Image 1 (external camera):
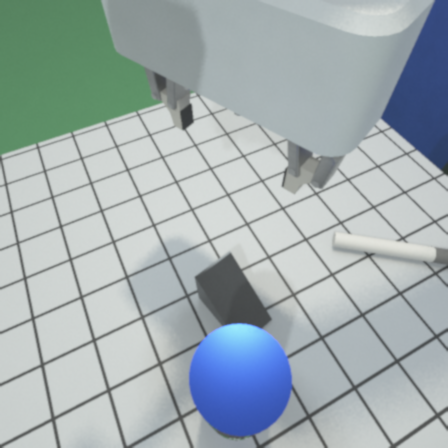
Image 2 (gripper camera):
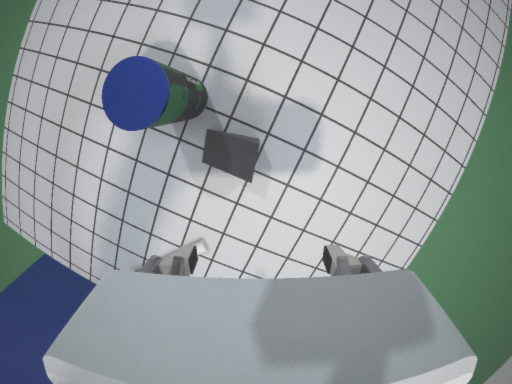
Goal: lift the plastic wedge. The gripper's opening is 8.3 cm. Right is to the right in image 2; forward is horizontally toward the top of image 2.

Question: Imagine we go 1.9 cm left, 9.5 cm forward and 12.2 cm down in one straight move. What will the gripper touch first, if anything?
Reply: The can
